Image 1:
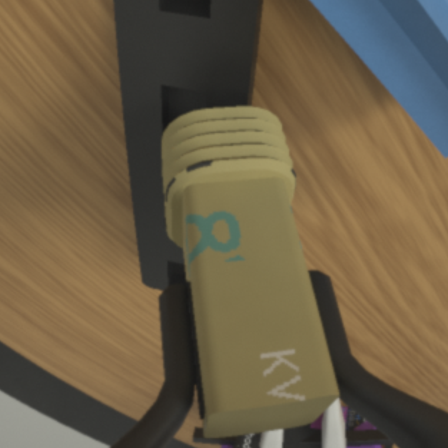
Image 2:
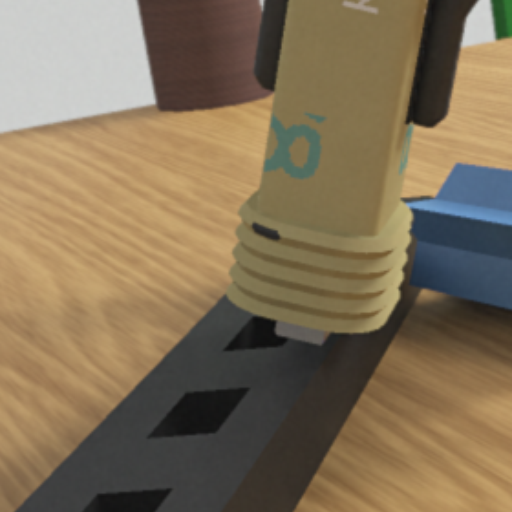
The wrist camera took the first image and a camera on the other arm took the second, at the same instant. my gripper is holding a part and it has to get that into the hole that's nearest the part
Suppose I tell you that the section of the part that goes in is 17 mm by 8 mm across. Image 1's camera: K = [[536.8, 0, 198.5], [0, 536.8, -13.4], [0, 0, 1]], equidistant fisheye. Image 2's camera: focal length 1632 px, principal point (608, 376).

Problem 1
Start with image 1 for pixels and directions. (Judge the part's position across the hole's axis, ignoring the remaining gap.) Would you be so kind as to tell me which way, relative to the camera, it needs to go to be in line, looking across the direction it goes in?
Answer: Toward the camera
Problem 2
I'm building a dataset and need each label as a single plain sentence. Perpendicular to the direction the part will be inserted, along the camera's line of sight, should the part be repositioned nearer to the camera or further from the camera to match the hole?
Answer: It should be repositioned nearer to the camera.
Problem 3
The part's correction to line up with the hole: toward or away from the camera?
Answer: Toward
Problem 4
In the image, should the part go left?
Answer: Yes
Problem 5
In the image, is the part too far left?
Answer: No
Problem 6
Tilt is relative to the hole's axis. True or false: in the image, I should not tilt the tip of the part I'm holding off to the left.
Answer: True
